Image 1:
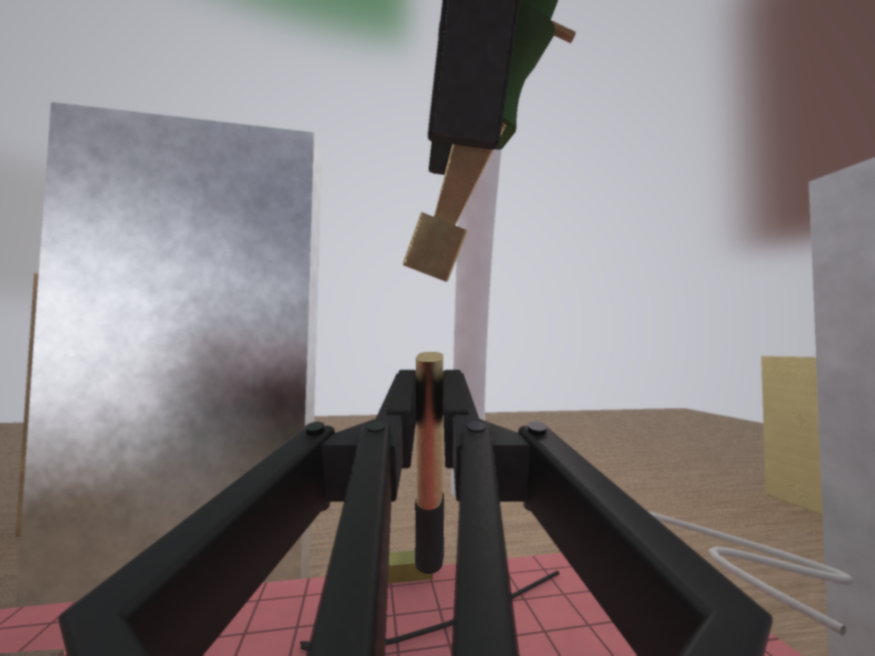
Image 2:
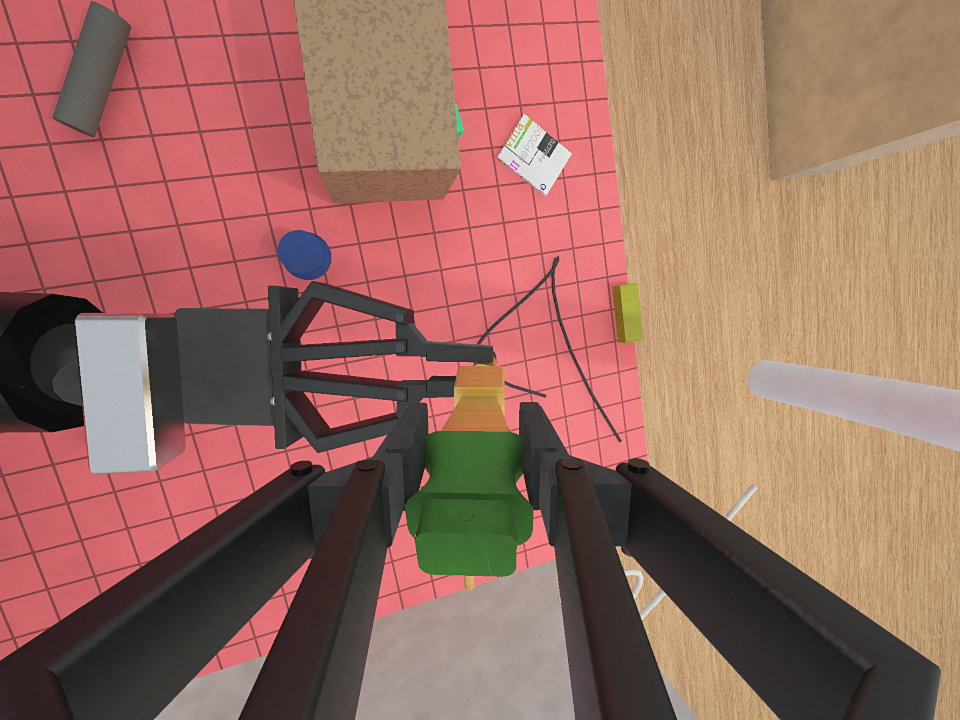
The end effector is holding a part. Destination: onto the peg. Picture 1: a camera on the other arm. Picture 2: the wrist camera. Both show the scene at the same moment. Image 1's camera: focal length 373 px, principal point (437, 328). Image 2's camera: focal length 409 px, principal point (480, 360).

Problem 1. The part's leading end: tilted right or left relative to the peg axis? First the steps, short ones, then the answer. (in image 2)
Leading end at (481, 381)
50 mm back along its center line: (474, 462)
If it were straight, that would be at (478, 409)
The difference has a component of 4.5 px left
At about 3.24 px/mm, that's 4.5 / 3.24 = 1.4 mm
Its back end leans asin(1.4 / 50) = 2° that way, so its leading end points right
Answer: Right
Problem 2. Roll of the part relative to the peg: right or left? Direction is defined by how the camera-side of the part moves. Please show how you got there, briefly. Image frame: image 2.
Across its leading end, its midline runs from (458, 381) to (504, 381)
Matched to the peg, that would run from (458, 377) to (503, 385)
So it's rolled about 10° left
Answer: Left
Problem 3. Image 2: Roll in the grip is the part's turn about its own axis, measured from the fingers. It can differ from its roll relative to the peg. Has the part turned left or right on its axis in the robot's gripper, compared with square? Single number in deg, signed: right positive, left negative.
-1
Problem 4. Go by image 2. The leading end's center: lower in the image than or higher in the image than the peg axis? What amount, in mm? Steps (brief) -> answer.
Leading end at (481, 381), peg at (484, 374)
Gap along the axis ≈ 30.0 mm
Pushed straight on, it lands at (482, 371)
Its miss has a component of 2.9 px up in the image
Scale that way ≈ 1.99 px/mm
Offset = 2.9 / 1.99 = 1.5 mm
Answer: Higher, 1.5 mm
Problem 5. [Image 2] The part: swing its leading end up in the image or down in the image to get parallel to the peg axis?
Down
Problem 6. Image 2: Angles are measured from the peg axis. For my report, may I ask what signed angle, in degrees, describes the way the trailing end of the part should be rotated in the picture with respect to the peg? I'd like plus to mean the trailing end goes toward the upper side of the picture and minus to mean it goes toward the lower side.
+21°
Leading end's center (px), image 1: (425, 271)
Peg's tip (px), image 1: (429, 356)
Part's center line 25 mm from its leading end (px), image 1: (452, 198)
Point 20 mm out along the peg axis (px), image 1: (429, 300)
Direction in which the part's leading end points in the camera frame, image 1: [-0.36, 0.91, 0.21]
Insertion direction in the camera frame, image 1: [0.00, 0.98, 0.20]
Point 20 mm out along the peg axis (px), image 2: (483, 380)
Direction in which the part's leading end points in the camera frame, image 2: [0.05, -0.46, 0.89]
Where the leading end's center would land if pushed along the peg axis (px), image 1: (425, 357)
